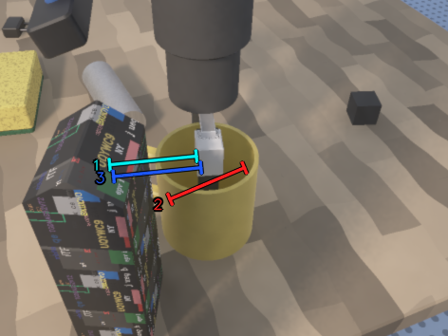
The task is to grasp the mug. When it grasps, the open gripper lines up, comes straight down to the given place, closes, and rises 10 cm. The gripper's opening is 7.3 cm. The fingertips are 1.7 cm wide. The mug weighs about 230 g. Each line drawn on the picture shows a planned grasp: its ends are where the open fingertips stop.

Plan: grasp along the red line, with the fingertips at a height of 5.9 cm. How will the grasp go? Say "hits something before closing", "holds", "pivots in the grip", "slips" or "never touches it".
hits something before closing
